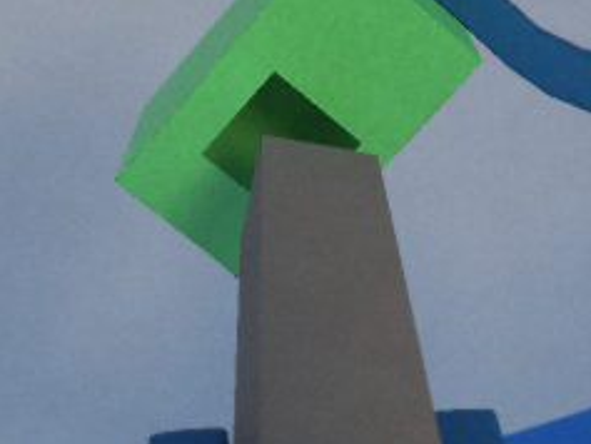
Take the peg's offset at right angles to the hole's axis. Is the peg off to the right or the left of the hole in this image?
The right
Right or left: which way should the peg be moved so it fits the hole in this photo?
left
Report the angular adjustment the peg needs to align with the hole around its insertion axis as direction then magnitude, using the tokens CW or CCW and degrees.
CW 29.2
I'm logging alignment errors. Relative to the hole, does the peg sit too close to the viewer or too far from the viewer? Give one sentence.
It sits too far from the viewer.
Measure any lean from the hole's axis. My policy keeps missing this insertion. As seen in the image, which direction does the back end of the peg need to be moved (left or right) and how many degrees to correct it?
Left, 1.9 degrees
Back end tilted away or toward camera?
away
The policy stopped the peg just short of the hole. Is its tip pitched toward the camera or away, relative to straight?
Its tip is pitched toward the camera.
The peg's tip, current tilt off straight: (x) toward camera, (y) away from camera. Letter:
x
